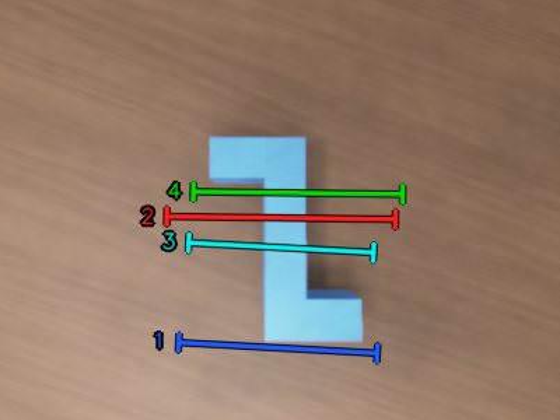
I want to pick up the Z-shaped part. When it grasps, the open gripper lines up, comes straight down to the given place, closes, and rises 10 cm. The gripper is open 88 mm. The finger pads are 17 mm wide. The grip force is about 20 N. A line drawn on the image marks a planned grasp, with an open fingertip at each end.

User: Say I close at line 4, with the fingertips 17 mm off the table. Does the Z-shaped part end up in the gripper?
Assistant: Yes.
